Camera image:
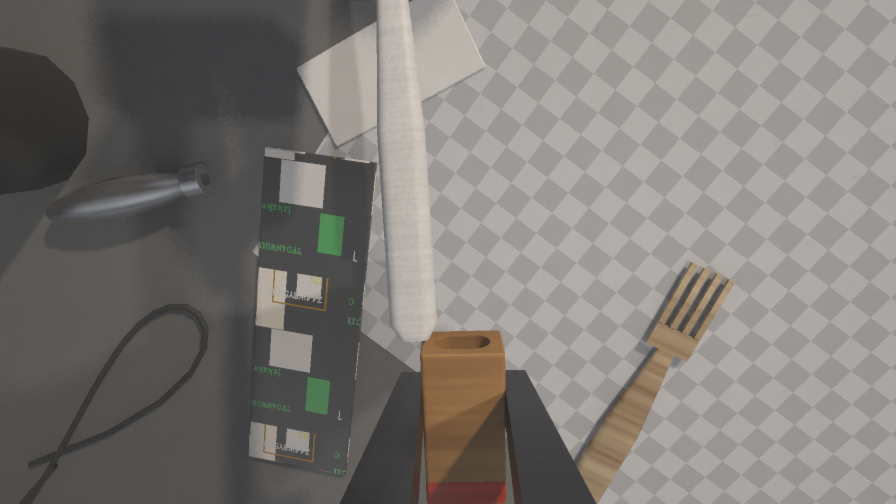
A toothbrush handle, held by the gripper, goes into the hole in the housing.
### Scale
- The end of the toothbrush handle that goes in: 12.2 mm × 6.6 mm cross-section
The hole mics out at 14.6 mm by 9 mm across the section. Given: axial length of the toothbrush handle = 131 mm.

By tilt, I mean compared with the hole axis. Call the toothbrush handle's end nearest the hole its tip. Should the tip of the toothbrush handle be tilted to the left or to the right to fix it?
The tip should be tilted to the left.

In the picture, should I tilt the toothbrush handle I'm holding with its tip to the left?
Yes

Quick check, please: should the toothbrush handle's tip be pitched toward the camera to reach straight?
No

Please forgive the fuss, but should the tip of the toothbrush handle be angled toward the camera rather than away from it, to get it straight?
No

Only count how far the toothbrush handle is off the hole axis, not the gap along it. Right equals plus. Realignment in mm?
12.2 mm

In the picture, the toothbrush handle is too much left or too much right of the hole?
Too much left
